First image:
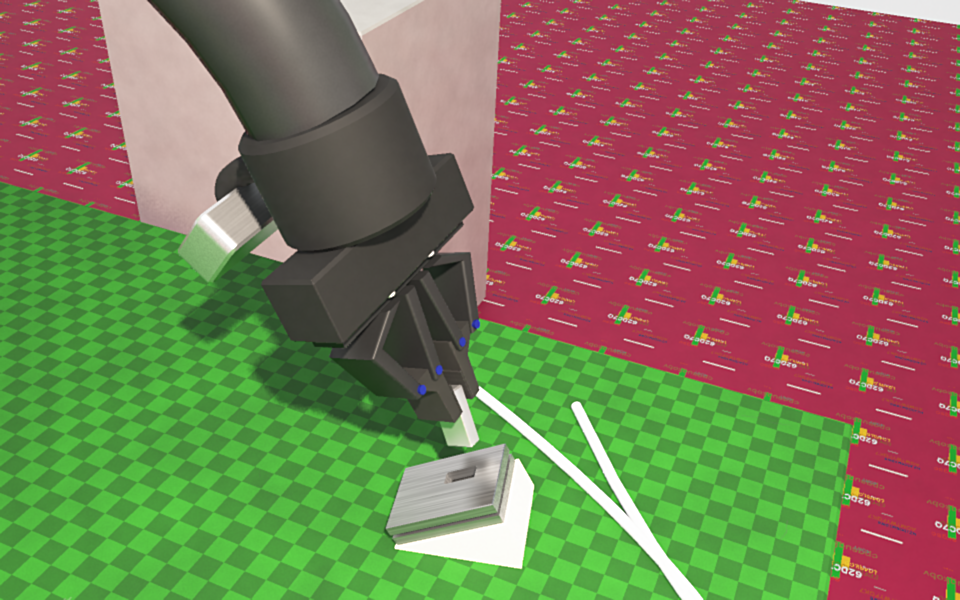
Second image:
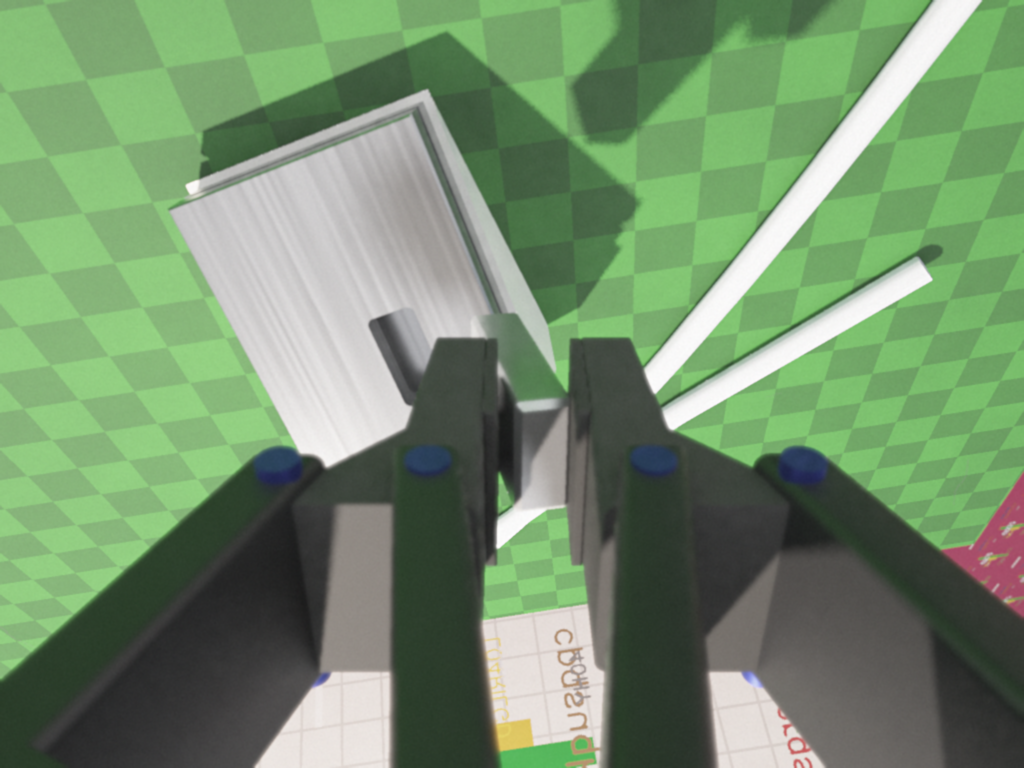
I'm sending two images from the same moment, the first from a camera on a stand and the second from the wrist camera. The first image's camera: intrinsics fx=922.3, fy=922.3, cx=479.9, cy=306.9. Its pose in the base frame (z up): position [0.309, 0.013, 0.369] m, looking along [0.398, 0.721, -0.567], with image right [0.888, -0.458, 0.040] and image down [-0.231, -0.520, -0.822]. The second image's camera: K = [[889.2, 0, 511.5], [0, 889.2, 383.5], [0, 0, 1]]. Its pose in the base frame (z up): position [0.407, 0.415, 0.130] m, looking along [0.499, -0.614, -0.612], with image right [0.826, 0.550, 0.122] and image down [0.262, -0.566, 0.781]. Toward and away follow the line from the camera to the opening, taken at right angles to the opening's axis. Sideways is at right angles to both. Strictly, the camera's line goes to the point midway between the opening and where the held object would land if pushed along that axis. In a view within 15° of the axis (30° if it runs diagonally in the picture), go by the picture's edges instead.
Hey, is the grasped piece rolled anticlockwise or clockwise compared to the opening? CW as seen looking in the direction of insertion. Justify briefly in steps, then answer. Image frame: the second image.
Across its tip, its midline runs from (476, 361) to (512, 358)
Matched to the opening, that would run from (477, 367) to (510, 352)
So it's rolled about 21° clockwise
=> Clockwise

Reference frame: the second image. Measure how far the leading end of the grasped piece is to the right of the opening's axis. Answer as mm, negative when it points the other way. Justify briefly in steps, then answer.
Tip at (494, 359), opening at (409, 358)
Gap along the axis ≈ 7.1 mm
Pushed straight in, it lands at (497, 342)
Its miss has a component of 80.9 px to the right
Scale that way ≈ 5.86 px/mm
Offset = 80.9 / 5.86 = 13.8 mm
=> 13.8

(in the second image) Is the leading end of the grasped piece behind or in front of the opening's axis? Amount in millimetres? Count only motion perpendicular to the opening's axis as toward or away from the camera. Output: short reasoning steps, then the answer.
The second image: tip at (494, 359), opening at (409, 358)
The first image: tip at (463, 443), opening at (460, 474)
Let g be the gap along the axis, d the offset away from the second image's camera, and s the offset to the right in the second image
s ≈ 13.8 mm
In the second image it looks -4.6 mm out along the axis: 0.44 g + 0.9 d - 0.09 s = -4.6
In the first image it looks 12.6 mm out along the axis: 0.82 g - 0.53 d + 0.22 s = 12.6
Solving: g = 7.0 mm, d = -7.2 mm
=> In front, 7.2 mm

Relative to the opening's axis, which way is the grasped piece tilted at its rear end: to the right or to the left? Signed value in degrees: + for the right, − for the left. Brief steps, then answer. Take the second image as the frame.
Tip at (494, 359)
30 mm back along its center line: (539, 450)
If it were straight, that would be at (479, 452)
The difference has a component of 57.6 px to the right
At about 7.49 px/mm, that's 57.6 / 7.49 = 7.7 mm
Its rear end leans asin(7.7 / 30) = 15° that way, so its tip points to the left
=> 15
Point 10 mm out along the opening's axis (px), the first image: (451, 461)
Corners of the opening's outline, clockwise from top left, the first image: (446, 472), (477, 465), (474, 477), (443, 484)
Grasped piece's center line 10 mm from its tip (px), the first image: (458, 426)
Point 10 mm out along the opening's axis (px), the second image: (399, 383)
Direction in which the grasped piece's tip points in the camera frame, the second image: [-0.22, -0.42, 0.88]
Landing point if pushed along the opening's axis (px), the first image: (469, 453)
